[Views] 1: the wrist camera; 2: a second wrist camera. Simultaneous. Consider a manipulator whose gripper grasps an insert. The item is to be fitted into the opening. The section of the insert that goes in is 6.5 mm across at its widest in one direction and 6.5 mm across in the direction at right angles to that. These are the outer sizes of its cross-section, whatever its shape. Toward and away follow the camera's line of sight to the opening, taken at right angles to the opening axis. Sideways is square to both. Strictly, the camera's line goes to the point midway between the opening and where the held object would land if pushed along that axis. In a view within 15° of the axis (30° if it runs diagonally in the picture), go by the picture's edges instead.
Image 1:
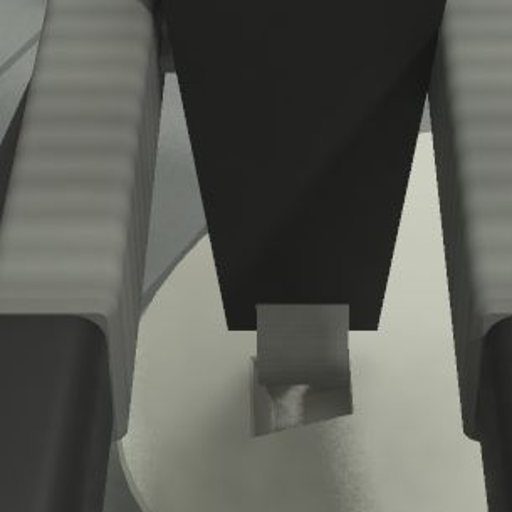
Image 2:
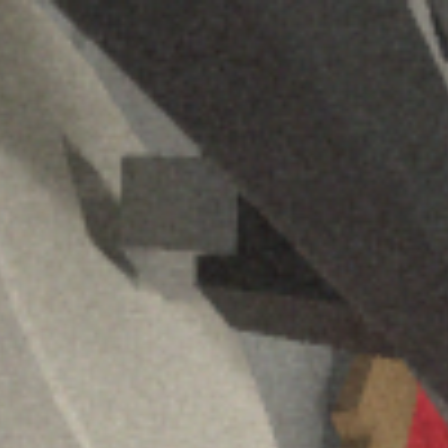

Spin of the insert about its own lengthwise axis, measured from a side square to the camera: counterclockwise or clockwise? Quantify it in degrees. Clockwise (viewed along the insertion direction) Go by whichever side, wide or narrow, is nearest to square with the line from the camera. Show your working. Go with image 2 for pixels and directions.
Across its tip, its midline runs from [139, 274] to [144, 183]
Square to the camera, that would run from [151, 281] to [132, 174]
So it's rolled about 30° clockwise
=> 30° clockwise
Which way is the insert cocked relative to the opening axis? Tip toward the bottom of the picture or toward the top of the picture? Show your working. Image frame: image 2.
Tip at [142, 228]
10 mm back along its center line: [281, 235]
If it were straight, that would be at [276, 192]
The difference has a component of 43.6 px toward the bottom of the picture
At about 17.23 px/mm, that's 43.6 / 17.23 = 2.5 mm
Its rear end leans asin(2.5 / 10) = 14° that way, so its tip points toward the top of the picture
=> up
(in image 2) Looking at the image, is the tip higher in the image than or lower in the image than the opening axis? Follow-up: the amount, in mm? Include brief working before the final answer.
Tip at [142, 228], opening at [103, 215]
Gap along the axis ≈ 2.0 mm
Pushed straight in, it lands at [114, 236]
Its miss has a component of 23.3 px toward the bottom of the picture
Scale that way ≈ 17.54 px/mm
Offset = 23.3 / 17.54 = 1.3 mm
=> 1.3 mm lower
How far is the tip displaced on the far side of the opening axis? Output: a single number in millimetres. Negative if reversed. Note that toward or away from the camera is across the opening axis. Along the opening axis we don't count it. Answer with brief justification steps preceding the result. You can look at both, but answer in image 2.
Image 2: tip at [142, 228], opening at [103, 215]
Image 1: tip at [302, 353], opening at [299, 384]
Let g be the gap along the axis, d the offset away from image 2's camera, and s the offset downward in image 2
s ≈ 1.3 mm
In image 2 it looks 2.1 mm out along the axis: 0.96 g + 0.28 d = 2.1
In image 1 it looks 2.0 mm out along the axis: 0.7 g + 0.68 d + 0.21 s = 2.0
Solving: g = 2.1 mm, d = 0.4 mm
=> 0.4
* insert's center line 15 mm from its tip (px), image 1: [302, 202]
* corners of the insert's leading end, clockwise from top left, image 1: [259, 321], [345, 321], [347, 386], [257, 386]
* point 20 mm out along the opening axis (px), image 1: [211, 194]
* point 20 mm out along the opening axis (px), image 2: [374, 141]
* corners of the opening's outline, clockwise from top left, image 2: [60, 130], [116, 195], [144, 295], [89, 237]
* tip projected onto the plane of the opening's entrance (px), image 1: [310, 371]
